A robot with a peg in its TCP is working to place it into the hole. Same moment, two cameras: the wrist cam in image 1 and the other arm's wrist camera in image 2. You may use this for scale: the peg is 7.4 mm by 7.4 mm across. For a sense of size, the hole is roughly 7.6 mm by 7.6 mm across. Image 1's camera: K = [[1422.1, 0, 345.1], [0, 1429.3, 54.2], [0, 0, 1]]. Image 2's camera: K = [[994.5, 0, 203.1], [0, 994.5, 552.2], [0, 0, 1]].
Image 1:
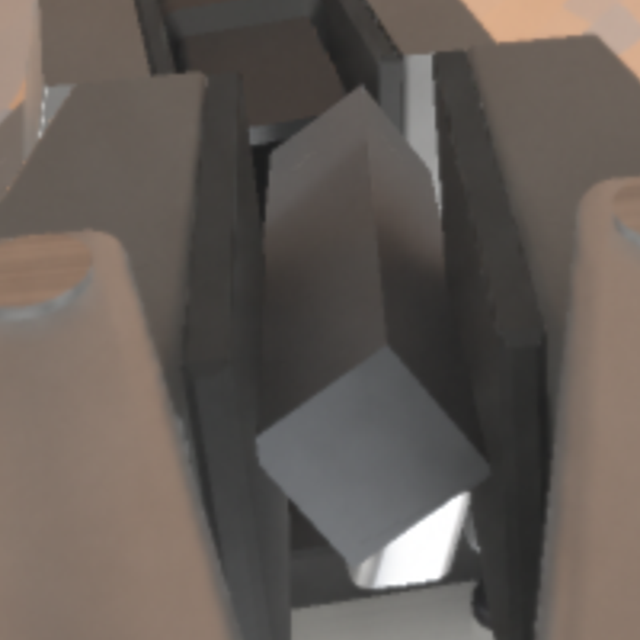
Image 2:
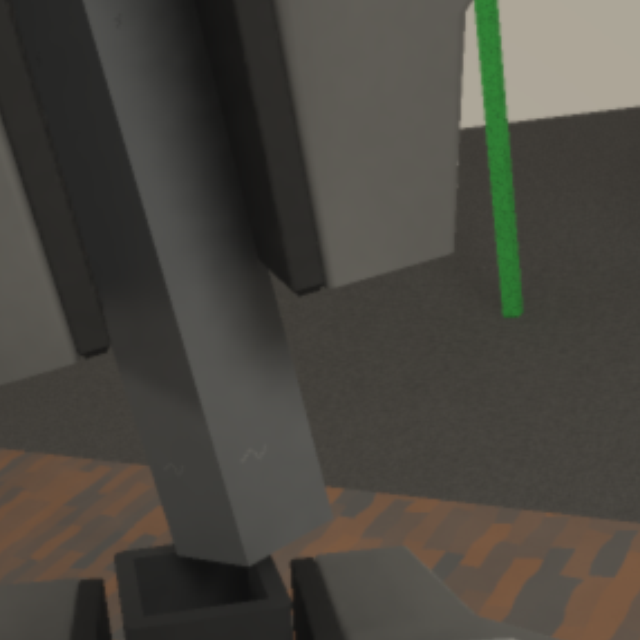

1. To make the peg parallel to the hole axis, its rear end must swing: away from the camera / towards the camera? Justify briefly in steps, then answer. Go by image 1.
If it were straight, the peg would be seen about 32° from end-on
It's seen about 20° from end-on
Its rear end leans 32 - 20 = 12° towards the camera, so its tip points away from the camera
Answer: away
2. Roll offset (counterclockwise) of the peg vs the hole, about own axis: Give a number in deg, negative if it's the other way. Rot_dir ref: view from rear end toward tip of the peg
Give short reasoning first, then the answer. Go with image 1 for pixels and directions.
Across its tip, its midline runs from (306, 194) to (396, 128)
Matched to the hole, that would run from (294, 167) to (407, 155)
So it's rolled about 32° counterclockwise
Answer: 32
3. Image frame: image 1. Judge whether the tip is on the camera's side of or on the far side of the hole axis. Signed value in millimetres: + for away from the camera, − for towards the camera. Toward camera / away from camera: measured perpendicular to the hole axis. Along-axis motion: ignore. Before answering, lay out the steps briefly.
Image 1: tip at (351, 161), hole at (289, 189)
Image 2: tip at (254, 537), hole at (197, 577)
Let g be the gap along the axis, d the offset away from image 1's camera, and s the offset to the right in image 1
s ≈ 4.5 mm
In image 1 it looks -0.3 mm out along the axis: 0.53 g + 0.85 d - 0.04 s = -0.3
In image 2 it looks 2.3 mm out along the axis: 0.87 g - 0.46 d + 0.16 s = 2.3
Solving: g = 1.3 mm, d = -1.0 mm
Answer: -1.0
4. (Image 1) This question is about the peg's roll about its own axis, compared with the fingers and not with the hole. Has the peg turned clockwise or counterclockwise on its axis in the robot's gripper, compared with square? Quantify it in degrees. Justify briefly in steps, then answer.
Across its tip, its midline runs from (306, 194) to (396, 128)
Square in the fingers, that would run from (294, 166) to (408, 156)
So it's rolled about 33° counterclockwise
Answer: 33° counterclockwise
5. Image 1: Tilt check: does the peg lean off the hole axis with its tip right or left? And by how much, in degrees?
8° right
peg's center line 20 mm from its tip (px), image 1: (359, 296)
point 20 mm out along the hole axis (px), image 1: (356, 374)
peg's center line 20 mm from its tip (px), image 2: (164, 226)
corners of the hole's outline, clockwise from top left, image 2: (133, 558), (245, 542), (268, 598), (143, 616)
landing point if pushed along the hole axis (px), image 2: (255, 554)
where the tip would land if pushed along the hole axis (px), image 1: (347, 152)
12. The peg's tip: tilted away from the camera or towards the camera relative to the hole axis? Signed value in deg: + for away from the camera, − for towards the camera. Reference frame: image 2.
-9
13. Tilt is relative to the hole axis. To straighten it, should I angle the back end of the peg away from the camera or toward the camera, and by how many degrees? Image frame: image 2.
Toward the camera, 9 degrees
